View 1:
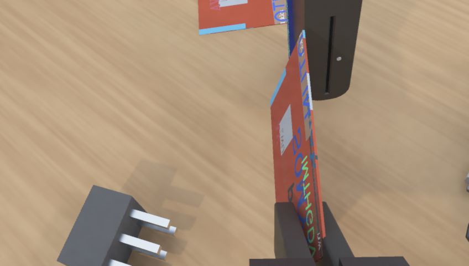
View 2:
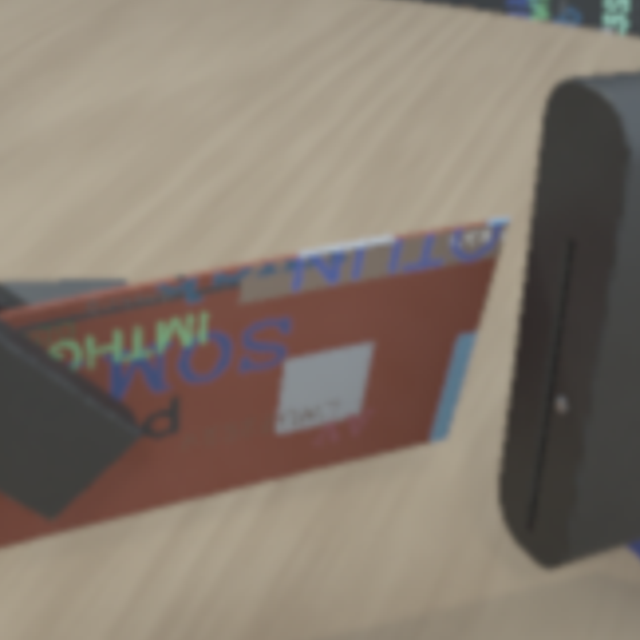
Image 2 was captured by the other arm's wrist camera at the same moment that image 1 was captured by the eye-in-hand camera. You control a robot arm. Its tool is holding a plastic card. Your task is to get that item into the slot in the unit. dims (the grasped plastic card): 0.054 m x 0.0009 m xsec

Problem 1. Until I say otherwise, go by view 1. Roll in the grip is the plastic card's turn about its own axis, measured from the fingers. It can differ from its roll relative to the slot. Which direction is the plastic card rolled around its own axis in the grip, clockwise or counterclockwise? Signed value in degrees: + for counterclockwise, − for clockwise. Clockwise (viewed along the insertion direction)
-10
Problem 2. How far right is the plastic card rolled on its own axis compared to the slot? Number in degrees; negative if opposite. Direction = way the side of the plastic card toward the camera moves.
+17
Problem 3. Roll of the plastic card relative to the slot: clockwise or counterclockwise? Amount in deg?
clockwise, 17°
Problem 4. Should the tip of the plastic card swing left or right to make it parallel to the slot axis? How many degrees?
left, 5°
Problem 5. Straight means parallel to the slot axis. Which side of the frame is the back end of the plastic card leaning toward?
Left
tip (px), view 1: (285, 69)
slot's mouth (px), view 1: (329, 59)
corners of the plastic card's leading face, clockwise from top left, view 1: (301, 31), (303, 32), (272, 98), (270, 98)
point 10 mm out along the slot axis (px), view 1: (333, 78)
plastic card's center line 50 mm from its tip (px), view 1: (293, 176)
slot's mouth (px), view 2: (548, 393)
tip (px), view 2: (475, 337)
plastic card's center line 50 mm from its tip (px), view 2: (195, 396)
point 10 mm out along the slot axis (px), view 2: (496, 406)
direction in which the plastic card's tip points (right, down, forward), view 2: [0.91, -0.25, 0.32]
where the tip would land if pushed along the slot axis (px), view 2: (483, 335)
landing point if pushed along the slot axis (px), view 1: (284, 66)
